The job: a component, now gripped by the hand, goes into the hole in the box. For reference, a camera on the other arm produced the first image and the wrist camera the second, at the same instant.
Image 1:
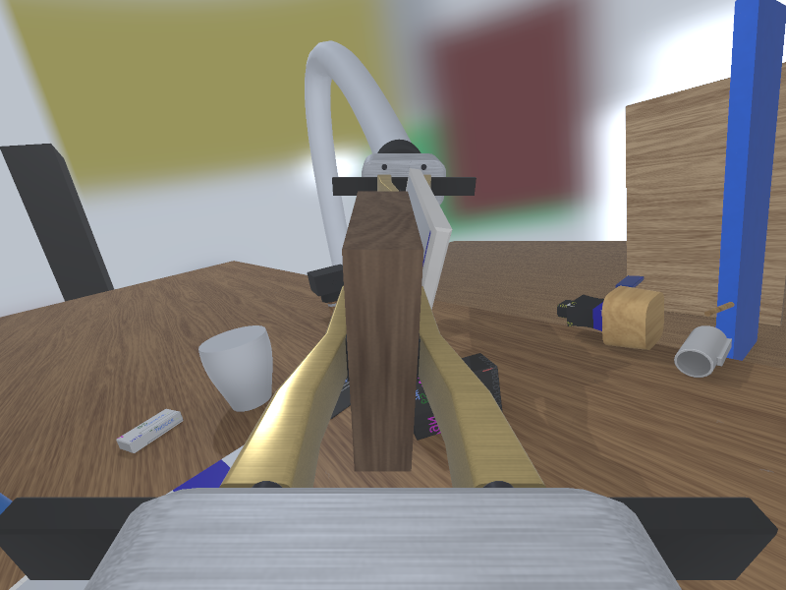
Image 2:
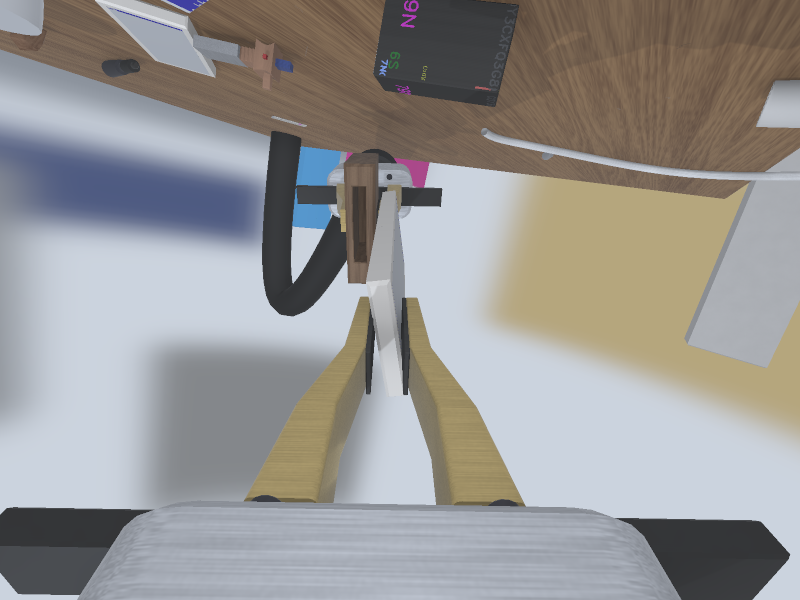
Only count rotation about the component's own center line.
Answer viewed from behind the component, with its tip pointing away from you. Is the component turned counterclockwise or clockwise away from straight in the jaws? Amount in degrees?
Counterclockwise, 8°
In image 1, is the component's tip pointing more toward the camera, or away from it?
Toward
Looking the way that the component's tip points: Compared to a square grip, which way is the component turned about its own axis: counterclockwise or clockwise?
Counterclockwise
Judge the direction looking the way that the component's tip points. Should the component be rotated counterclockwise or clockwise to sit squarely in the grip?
Clockwise
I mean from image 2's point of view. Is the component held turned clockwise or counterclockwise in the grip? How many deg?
Counterclockwise, 8°
